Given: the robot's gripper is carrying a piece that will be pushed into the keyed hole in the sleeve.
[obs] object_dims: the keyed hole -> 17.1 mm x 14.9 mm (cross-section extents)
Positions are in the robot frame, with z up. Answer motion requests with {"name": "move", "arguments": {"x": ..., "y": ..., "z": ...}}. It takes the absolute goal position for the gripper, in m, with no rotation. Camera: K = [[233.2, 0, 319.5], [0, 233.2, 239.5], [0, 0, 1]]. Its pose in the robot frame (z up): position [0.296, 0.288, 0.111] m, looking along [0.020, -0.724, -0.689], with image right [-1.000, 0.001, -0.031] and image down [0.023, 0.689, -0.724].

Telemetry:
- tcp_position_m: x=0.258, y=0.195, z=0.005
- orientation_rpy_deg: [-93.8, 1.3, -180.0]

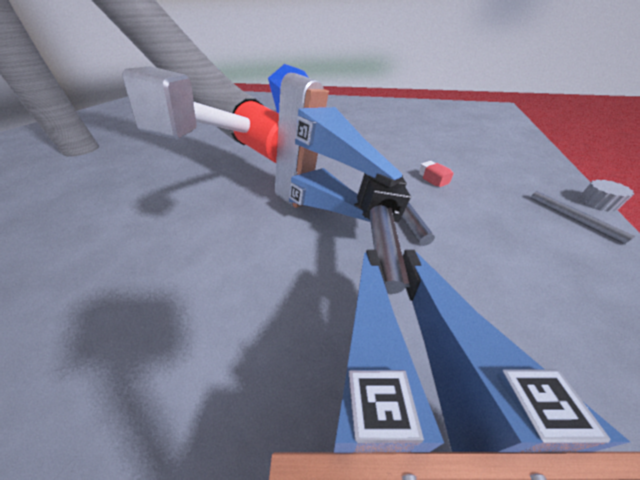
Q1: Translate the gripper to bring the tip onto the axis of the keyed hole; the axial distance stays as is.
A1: {"name": "move", "arguments": {"x": 0.251, "y": 0.195, "z": 0.006}}
